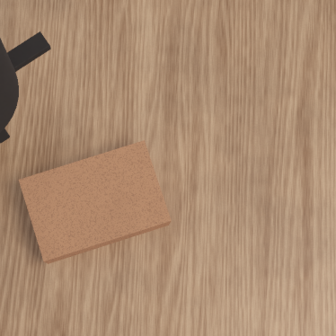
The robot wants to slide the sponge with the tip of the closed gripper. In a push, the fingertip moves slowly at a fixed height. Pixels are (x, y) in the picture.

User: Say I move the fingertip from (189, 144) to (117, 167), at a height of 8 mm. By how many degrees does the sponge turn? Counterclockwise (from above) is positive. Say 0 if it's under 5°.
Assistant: 18
